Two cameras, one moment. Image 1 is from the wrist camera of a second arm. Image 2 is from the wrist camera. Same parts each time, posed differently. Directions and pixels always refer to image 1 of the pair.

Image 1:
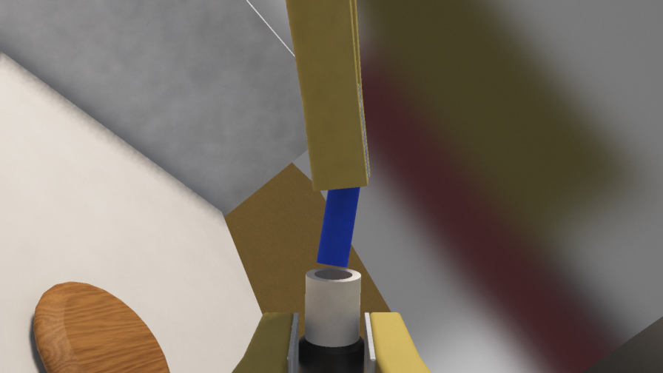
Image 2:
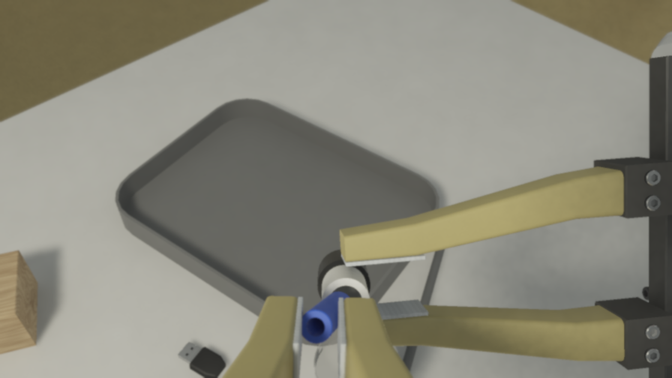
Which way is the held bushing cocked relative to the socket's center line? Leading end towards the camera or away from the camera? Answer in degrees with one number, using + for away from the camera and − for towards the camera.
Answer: -11
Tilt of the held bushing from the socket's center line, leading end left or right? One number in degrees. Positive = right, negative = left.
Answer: -8
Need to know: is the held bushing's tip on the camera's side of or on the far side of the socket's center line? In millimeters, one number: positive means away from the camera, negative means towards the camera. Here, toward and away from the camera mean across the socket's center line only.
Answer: 2.2
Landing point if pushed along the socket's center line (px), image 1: (331, 272)
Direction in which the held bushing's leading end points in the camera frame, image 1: [-0.16, 0.98, -0.07]
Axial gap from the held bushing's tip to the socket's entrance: 2.0 mm

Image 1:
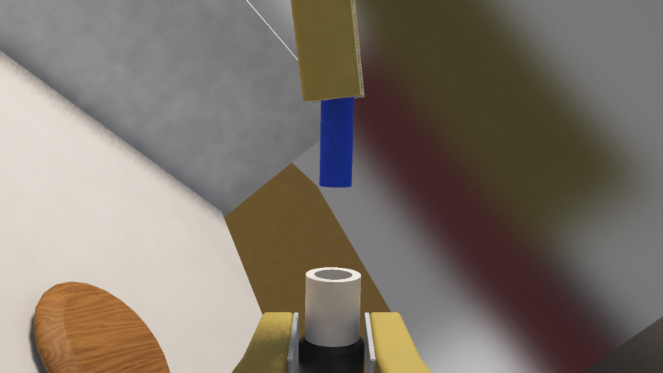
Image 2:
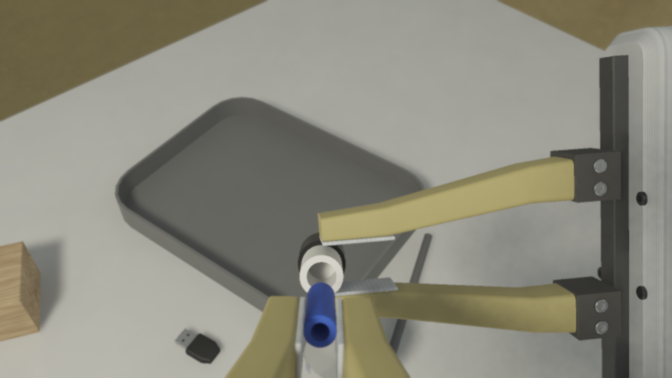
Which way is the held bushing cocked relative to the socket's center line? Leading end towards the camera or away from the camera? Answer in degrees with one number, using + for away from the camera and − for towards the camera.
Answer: 0
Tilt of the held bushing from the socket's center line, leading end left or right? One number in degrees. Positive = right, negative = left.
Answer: 0
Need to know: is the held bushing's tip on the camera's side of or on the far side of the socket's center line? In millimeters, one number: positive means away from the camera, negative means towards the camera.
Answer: 0.0
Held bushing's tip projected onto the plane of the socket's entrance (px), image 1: (333, 274)
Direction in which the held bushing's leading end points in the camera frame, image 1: [-0.02, 0.99, 0.12]
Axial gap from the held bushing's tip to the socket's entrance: 23.2 mm

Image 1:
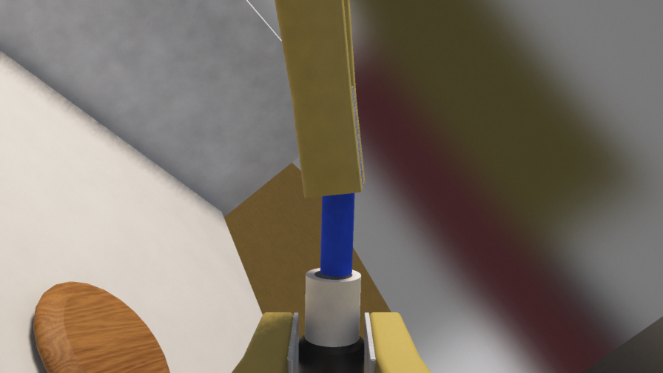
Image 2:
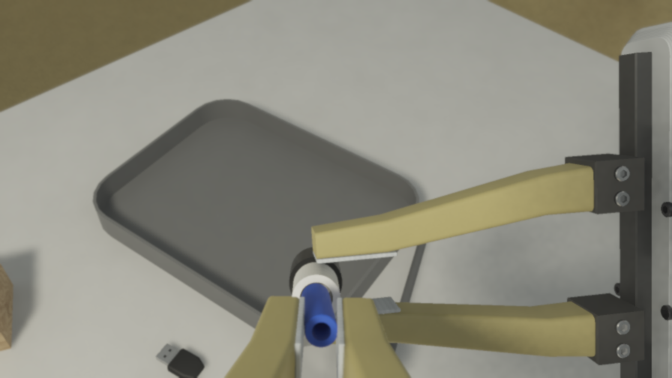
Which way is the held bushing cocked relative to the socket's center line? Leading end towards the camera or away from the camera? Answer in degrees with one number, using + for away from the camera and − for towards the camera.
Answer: 2
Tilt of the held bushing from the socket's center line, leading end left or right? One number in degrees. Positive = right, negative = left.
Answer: 0
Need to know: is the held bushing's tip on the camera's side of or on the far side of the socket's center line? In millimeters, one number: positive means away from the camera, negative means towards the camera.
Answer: 0.2
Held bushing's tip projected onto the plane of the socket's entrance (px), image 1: (336, 274)
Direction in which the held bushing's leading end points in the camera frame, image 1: [-0.03, 0.99, 0.16]
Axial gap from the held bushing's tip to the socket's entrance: 0.6 mm

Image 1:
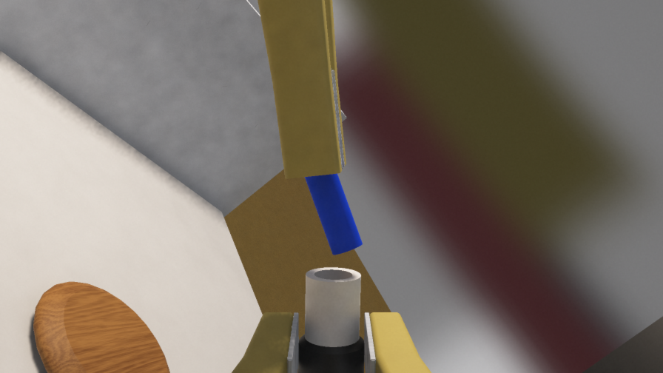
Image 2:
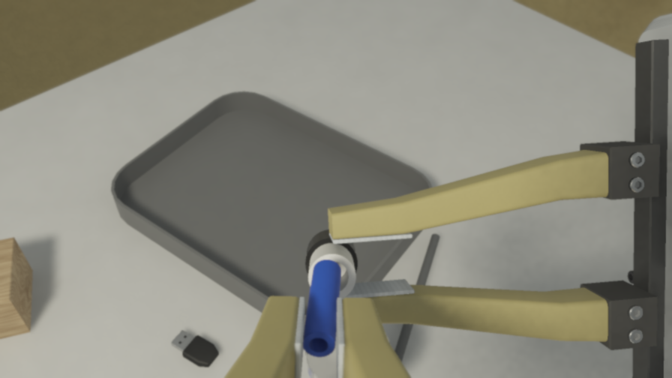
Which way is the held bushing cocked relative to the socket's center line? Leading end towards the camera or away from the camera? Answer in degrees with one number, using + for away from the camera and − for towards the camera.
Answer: -5
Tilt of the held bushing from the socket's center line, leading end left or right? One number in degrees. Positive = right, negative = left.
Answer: 21
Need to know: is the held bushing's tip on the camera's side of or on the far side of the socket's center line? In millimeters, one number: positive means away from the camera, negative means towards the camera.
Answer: 1.4
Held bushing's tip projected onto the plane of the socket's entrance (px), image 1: (347, 273)
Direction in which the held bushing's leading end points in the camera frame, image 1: [0.34, 0.94, 0.03]
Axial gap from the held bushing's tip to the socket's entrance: 6.5 mm

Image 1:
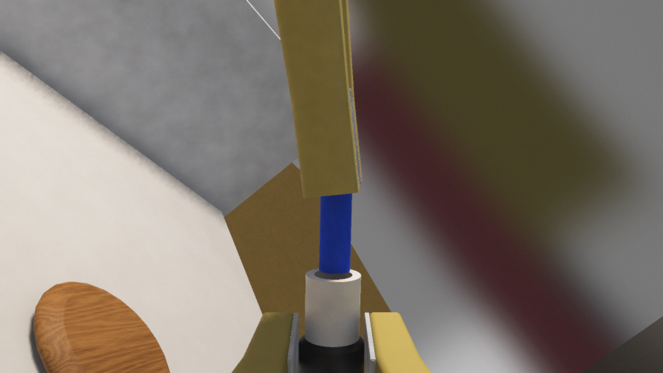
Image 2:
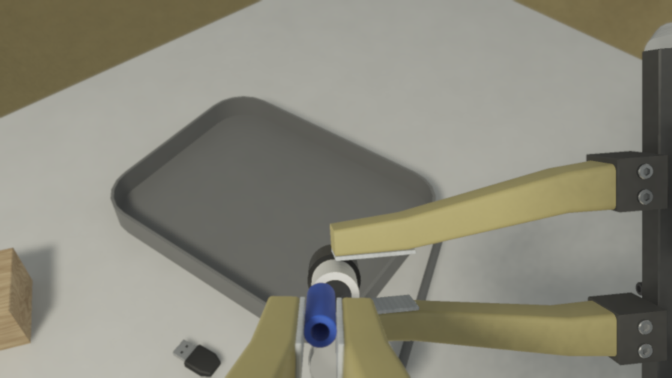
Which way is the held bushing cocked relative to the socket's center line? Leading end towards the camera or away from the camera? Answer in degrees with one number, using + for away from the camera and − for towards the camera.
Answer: 0
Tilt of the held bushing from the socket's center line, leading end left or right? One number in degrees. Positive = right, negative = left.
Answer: 0
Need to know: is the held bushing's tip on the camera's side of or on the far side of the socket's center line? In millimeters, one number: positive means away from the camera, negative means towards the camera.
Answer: 4.1
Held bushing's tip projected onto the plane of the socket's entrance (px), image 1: (334, 270)
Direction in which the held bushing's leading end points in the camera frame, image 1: [-0.02, 0.99, 0.12]
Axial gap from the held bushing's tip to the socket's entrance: 0.2 mm

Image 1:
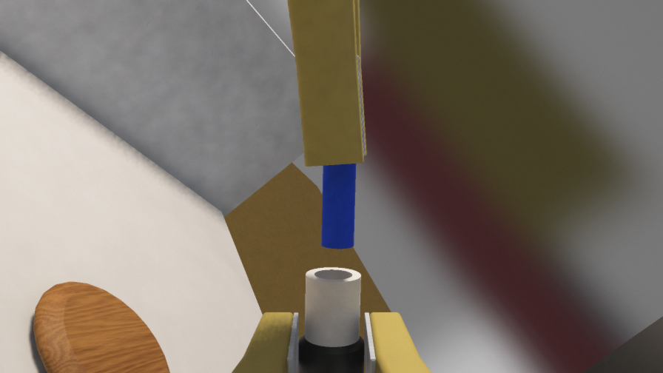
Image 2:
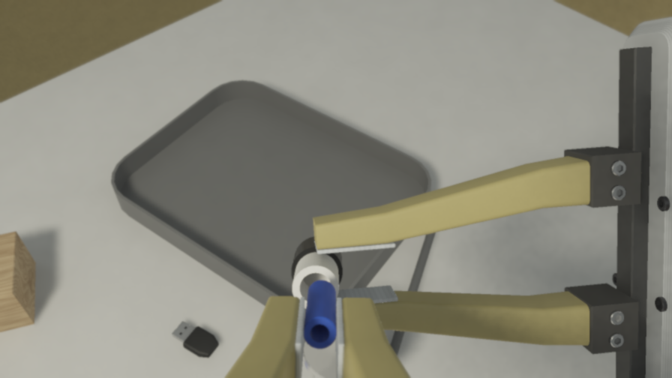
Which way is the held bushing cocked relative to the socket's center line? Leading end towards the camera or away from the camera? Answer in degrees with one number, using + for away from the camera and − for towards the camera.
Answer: 0
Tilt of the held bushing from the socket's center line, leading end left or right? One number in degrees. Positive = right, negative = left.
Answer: 0
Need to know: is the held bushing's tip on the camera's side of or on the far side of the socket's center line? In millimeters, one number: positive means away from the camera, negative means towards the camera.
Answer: -2.1
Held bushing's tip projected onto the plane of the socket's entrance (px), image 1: (336, 276)
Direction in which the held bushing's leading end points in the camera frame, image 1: [-0.02, 0.99, 0.12]
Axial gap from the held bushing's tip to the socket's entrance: 8.2 mm
